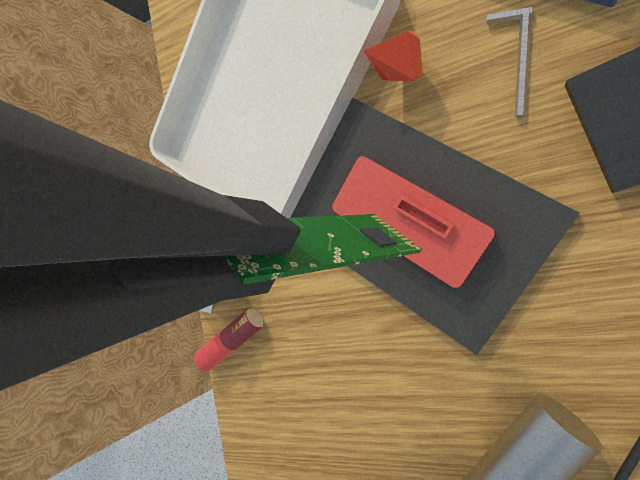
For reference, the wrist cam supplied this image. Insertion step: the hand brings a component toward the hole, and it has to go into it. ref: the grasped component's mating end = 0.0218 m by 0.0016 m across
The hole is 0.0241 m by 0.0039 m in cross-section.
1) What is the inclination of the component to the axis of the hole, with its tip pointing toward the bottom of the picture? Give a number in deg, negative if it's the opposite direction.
-3
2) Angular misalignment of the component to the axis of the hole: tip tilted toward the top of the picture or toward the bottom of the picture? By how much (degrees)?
Up, 3°
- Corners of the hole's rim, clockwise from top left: (401, 199), (448, 226), (443, 234), (397, 206)
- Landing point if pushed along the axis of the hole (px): (425, 230)
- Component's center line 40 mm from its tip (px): (309, 241)
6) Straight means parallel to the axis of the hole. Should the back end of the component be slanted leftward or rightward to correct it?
It should be slanted rightward.
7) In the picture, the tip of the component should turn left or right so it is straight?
left
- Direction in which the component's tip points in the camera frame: [0.71, -0.07, 0.70]
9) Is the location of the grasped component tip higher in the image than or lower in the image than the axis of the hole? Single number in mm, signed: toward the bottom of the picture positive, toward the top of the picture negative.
6
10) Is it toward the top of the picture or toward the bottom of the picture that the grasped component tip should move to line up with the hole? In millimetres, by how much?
Up, 6 mm
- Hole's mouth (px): (422, 216)
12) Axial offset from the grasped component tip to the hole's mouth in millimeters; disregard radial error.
Unclear from nearly end-on: about 36 to 56 mm. A look from the side would help.
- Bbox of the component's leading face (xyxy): [373, 213, 422, 252]
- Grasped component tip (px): (396, 232)
